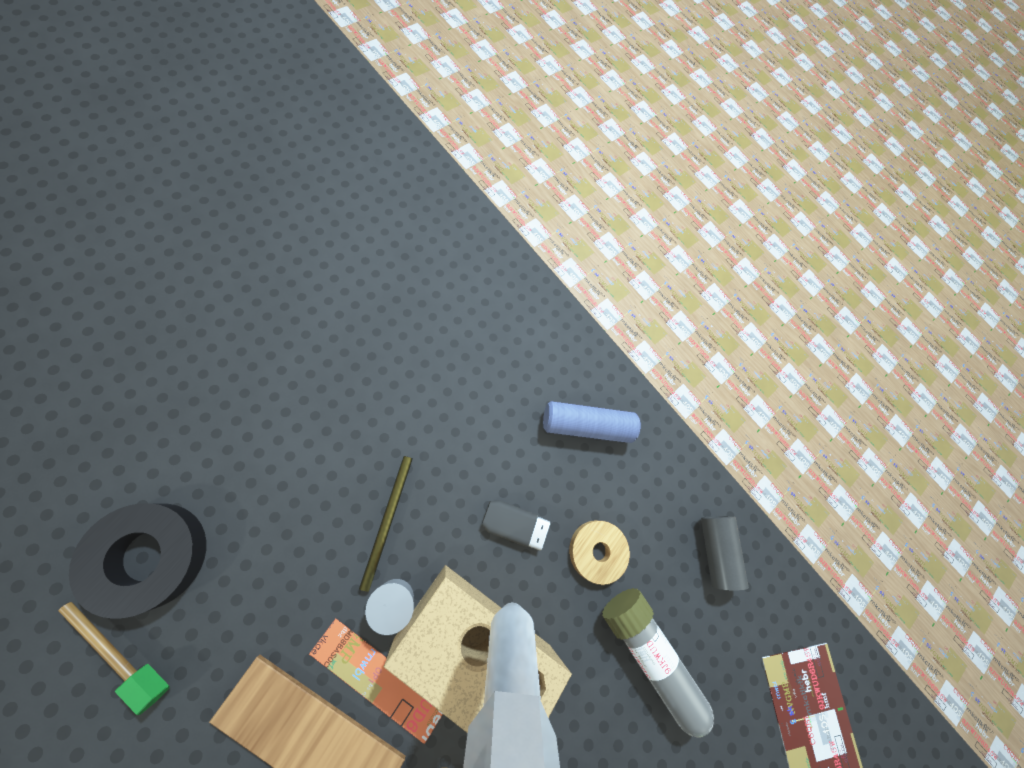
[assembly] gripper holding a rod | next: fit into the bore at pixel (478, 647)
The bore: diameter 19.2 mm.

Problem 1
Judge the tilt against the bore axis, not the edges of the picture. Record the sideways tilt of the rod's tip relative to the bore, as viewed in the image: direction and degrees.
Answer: Right, 9°
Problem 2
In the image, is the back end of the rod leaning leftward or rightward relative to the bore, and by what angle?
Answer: Leftward, 9°
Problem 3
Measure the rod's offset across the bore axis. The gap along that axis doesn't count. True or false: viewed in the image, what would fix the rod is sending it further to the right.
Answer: False
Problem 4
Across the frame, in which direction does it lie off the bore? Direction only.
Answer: right
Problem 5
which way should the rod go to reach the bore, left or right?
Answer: left
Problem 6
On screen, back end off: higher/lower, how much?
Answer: Lower, 16°
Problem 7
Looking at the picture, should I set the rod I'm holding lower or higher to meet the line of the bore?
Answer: lower
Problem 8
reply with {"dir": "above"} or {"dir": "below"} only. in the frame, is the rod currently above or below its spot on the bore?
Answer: {"dir": "above"}
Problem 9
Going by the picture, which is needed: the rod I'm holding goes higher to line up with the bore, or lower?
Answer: lower
